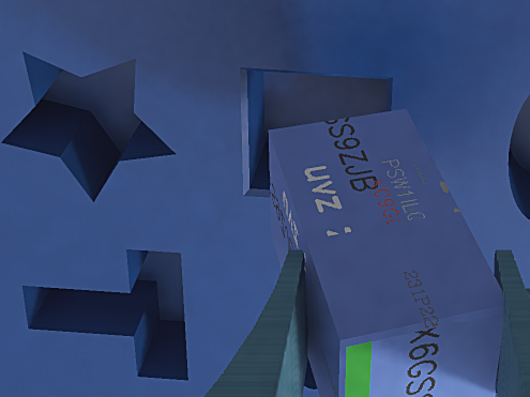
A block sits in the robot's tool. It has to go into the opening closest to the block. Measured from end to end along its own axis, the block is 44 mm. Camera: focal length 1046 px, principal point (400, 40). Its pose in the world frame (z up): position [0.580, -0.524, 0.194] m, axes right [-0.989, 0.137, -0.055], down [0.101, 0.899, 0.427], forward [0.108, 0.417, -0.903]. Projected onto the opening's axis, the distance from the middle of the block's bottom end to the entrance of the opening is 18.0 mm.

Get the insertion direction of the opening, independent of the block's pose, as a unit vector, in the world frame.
[0.00, 0.00, -1.00]

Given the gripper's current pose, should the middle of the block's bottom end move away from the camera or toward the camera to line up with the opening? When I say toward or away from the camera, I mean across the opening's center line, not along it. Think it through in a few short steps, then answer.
Leading end at (336, 171), opening at (315, 138)
Gap along the axis ≈ 18.0 mm
Pushed straight in, it lands at (347, 117)
Its miss has a component of 27.4 px toward the camera
Scale that way ≈ 4.74 px/mm
Offset = 27.4 / 4.74 = 5.8 mm
Answer: away

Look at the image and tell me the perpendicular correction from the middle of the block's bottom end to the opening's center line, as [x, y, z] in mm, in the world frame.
[6.5, 3.7, 0.0]

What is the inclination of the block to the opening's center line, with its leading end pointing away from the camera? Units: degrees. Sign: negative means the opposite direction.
-4

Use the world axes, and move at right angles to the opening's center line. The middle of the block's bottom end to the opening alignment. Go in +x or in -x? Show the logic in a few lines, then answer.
Move right ≈ -4.8 mm, along [-0.94, 0.35, 0.00]
Move away from the camera ≈ 5.8 mm, along [0.35, 0.94, 0.00]
x: -4.8 × -0.94 + 5.8 × 0.35 = 6.5 mm
Answer: +x

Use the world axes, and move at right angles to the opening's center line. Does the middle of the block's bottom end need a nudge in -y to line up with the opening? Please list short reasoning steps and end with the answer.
Move right ≈ -4.8 mm, along [-0.94, 0.35, 0.00]
Move away from the camera ≈ 5.8 mm, along [0.35, 0.94, 0.00]
y: -4.8 × 0.35 + 5.8 × 0.94 = 3.8 mm
Answer: no

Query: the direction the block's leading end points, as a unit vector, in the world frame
[0.33, -0.19, -0.92]

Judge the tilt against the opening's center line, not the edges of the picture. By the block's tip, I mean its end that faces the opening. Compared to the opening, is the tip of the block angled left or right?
Left.

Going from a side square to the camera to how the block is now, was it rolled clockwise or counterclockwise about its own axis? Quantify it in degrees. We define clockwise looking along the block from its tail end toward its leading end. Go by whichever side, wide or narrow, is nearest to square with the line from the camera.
clockwise, 17°

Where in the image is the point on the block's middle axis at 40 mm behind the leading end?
(412, 358)

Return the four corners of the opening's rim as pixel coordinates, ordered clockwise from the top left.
(245, 72), (386, 81), (381, 200), (248, 191)

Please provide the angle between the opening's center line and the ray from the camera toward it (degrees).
32°

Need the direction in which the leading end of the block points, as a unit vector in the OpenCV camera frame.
[-0.30, -0.53, 0.79]

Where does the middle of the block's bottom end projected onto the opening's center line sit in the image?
(301, 193)

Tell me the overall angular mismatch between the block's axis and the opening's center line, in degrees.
23°
